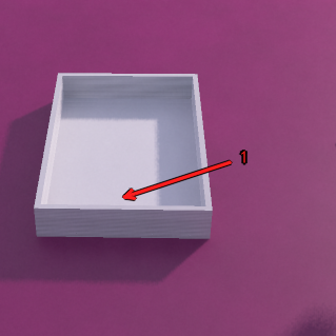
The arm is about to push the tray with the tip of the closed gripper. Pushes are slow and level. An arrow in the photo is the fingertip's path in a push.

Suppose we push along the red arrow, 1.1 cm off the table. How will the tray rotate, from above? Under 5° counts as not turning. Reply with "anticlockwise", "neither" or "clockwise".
clockwise
